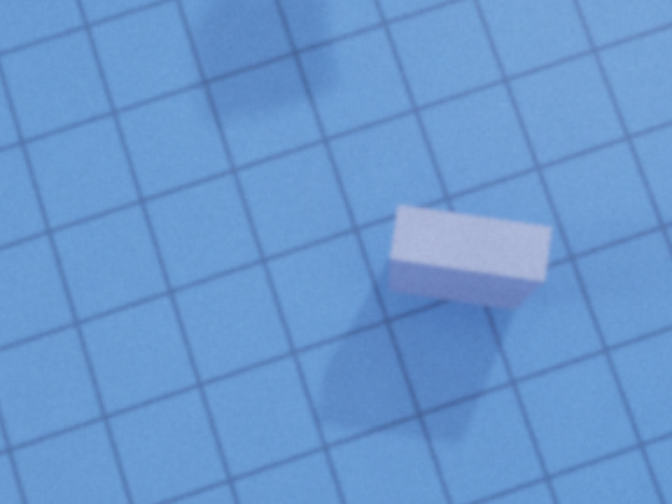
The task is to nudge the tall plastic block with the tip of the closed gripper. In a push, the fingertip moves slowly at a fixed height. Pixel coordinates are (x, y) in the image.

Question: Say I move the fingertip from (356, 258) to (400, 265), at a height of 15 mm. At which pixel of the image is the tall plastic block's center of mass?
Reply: (462, 262)

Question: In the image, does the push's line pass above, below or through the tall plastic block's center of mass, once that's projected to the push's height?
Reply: Through it

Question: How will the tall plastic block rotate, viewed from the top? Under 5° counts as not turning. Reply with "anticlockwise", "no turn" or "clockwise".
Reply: no turn
